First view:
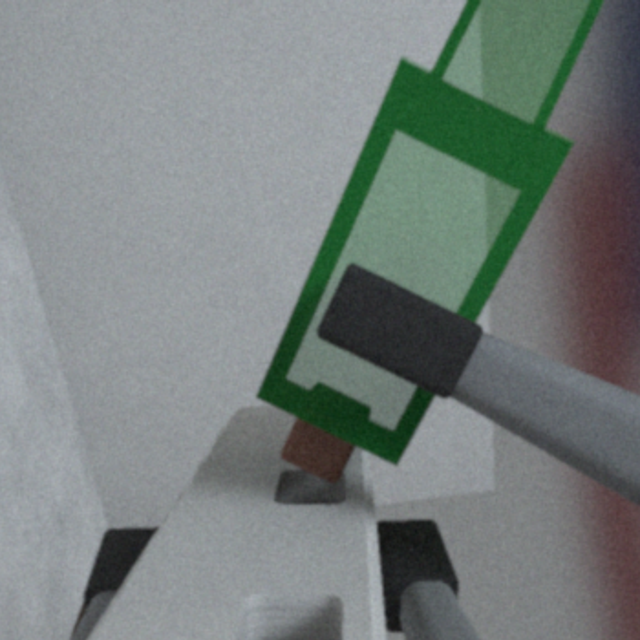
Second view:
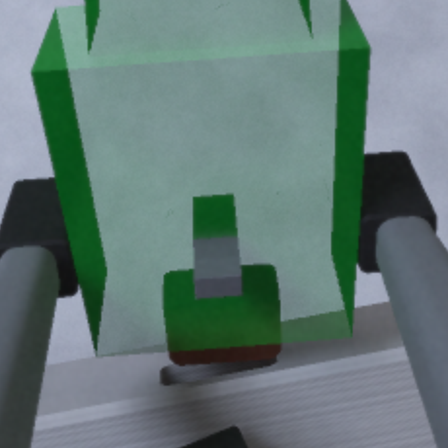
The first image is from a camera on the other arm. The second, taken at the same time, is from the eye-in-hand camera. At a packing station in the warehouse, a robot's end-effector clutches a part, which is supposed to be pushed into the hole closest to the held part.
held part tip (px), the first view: x=311, y=462
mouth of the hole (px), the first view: x=311, y=486
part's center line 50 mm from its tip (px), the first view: x=461, y=153
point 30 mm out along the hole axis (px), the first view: x=311, y=288
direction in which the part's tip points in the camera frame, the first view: [-0.43, 0.88, 0.22]
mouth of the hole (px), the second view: x=217, y=365
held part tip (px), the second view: x=224, y=342
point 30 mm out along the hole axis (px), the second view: x=184, y=178
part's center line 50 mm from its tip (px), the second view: x=201, y=46
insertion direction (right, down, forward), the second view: [0.17, 0.98, 0.05]
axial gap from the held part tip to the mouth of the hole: 3.4 mm
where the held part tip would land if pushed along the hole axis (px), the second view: x=228, y=363
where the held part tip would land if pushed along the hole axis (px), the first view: x=311, y=482

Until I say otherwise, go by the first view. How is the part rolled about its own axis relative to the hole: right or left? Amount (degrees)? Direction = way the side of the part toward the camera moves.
left, 3.5 degrees

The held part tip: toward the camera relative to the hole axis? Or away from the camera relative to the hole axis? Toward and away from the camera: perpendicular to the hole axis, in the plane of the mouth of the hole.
away

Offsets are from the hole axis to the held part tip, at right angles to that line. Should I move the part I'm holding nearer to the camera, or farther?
I should move it nearer.

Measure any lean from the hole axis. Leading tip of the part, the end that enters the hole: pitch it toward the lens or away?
Away

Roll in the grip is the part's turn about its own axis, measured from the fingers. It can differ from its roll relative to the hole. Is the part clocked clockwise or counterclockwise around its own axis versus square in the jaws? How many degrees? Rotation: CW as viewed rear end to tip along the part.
clockwise, 0.4 degrees
